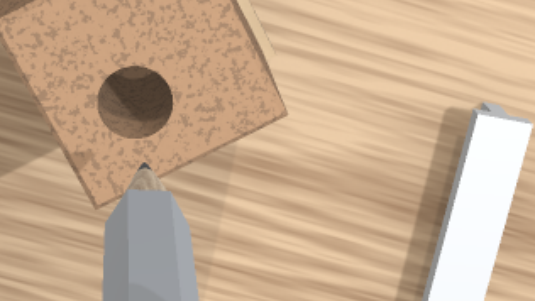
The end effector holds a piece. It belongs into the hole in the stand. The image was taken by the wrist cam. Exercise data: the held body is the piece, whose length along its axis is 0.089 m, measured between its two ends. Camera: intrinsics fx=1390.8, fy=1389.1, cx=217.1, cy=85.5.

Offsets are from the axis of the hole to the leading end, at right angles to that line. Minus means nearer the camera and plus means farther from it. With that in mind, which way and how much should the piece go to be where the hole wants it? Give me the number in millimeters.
-3.8 mm
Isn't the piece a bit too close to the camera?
No
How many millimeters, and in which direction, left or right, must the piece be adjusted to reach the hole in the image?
1.0 mm, left
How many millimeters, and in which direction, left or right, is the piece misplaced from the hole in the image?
1.0 mm, right
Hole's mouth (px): (135, 102)
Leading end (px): (144, 166)
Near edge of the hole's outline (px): (133, 66)
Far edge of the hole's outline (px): (136, 138)
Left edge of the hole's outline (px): (97, 104)
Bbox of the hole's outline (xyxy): [97, 66, 173, 138]
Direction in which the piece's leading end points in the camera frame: [-0.07, -0.26, 0.96]
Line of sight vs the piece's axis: 19°
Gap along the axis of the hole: 19.3 mm
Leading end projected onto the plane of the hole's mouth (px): (142, 126)
